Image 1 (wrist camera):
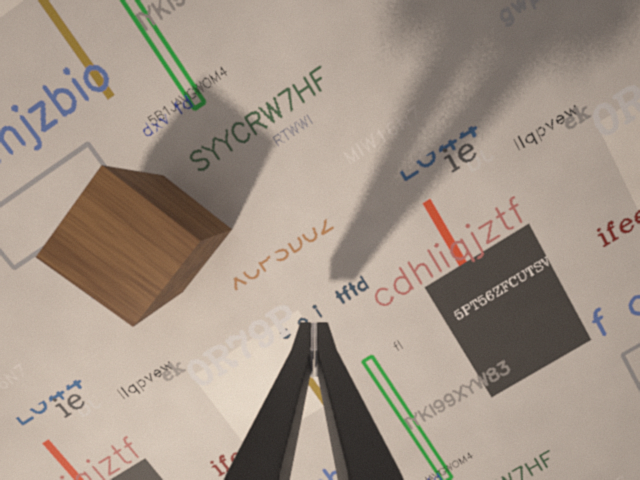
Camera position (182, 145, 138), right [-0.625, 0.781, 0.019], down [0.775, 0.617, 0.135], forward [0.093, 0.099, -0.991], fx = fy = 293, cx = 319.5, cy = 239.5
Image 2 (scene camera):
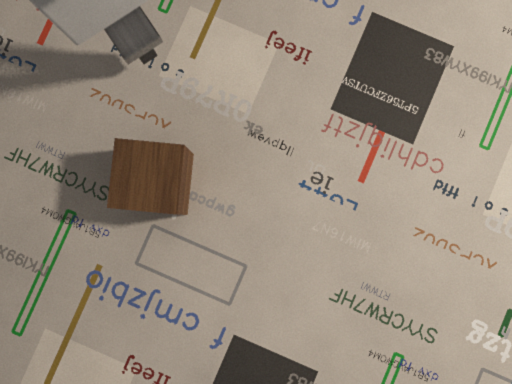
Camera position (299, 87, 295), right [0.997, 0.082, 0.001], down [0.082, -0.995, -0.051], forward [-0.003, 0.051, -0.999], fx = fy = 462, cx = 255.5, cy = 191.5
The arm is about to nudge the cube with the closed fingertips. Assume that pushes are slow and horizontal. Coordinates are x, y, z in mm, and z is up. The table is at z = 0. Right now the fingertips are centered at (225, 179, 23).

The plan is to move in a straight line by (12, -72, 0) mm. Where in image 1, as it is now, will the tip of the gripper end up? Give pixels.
(151, 248)

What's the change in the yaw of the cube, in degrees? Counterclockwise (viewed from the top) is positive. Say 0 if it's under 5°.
0

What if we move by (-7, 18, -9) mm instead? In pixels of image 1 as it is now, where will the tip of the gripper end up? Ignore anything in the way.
(355, 337)

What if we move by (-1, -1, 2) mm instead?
(313, 332)

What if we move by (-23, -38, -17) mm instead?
(280, 229)

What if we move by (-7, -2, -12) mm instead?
(319, 307)
